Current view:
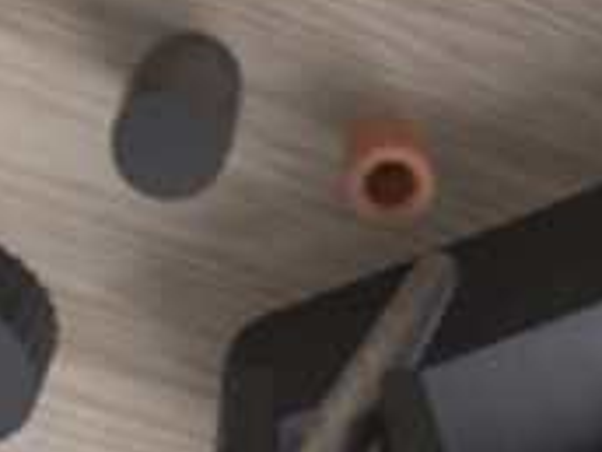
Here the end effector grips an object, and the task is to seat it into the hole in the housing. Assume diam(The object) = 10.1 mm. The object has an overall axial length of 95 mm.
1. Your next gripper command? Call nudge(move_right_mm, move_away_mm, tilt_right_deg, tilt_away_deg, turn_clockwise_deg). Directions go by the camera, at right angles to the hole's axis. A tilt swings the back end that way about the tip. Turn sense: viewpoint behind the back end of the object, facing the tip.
nudge(-5.9, -19.6, 15, 16, 0)

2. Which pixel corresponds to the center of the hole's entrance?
[390, 186]

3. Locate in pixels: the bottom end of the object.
[436, 273]

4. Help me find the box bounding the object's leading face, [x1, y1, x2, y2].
[415, 252, 458, 294]

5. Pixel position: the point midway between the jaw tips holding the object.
[328, 406]

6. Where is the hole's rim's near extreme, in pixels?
[384, 162]

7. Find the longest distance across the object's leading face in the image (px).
44 px

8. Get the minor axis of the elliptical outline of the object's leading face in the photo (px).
41 px

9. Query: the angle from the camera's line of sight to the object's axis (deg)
22 degrees

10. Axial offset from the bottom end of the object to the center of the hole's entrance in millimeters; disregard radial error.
9.4 mm

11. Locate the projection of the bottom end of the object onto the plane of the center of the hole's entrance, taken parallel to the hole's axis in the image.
[431, 253]

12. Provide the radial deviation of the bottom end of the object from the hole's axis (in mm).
20.4 mm
